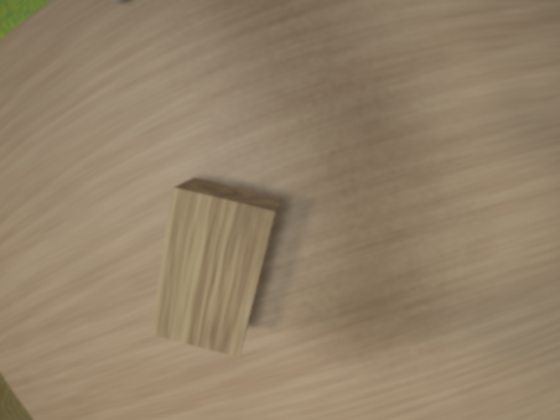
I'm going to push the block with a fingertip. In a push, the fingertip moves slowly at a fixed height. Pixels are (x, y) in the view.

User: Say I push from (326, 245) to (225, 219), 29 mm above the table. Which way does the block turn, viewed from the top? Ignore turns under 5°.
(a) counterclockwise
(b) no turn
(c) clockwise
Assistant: a
